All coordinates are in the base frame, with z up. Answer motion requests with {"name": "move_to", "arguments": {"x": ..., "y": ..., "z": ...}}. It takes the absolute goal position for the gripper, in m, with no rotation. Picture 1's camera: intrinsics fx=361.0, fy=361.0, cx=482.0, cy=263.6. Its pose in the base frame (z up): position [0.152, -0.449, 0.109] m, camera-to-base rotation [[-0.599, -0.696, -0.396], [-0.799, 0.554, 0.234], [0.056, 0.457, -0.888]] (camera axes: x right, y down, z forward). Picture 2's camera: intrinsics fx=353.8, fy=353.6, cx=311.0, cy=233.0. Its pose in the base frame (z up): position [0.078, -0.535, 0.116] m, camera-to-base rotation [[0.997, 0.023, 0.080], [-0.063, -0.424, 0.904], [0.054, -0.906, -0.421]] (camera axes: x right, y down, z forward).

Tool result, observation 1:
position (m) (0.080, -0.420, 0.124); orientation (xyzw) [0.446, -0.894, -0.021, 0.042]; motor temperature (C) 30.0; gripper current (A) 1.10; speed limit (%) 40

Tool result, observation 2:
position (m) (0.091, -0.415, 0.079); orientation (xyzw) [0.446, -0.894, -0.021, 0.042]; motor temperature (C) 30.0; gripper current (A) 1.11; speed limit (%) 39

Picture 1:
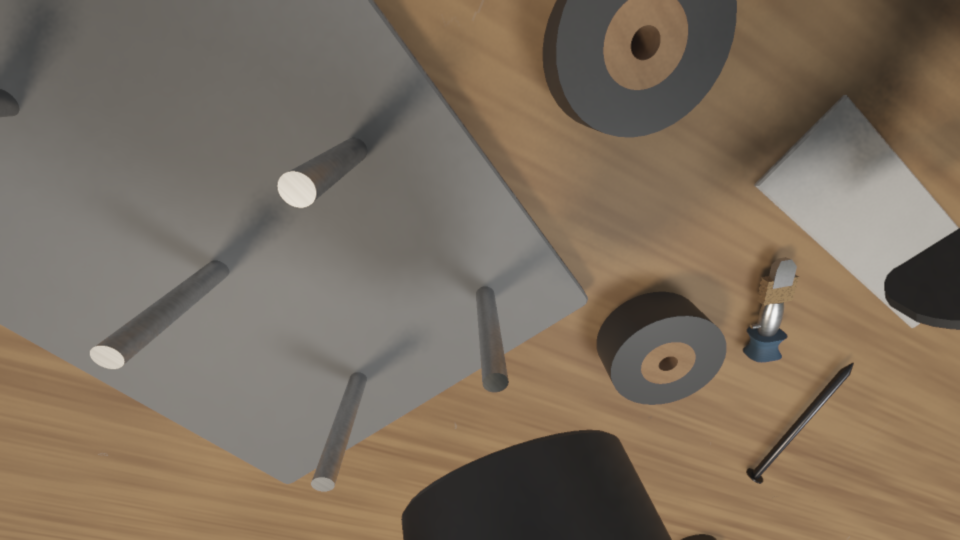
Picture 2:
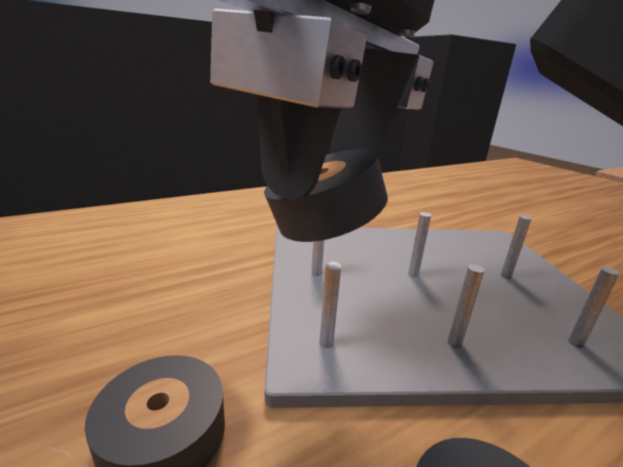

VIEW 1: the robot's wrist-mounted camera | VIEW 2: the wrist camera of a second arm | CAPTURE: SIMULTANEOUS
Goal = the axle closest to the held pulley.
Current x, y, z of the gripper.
(0.091, -0.415, 0.079)
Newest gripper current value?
1.11 A
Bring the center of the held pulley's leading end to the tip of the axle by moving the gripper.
{"name": "move_to", "arguments": {"x": 0.093, "y": -0.415, "z": 0.057}}
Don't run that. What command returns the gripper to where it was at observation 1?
{"name": "move_to", "arguments": {"x": 0.080, "y": -0.420, "z": 0.124}}
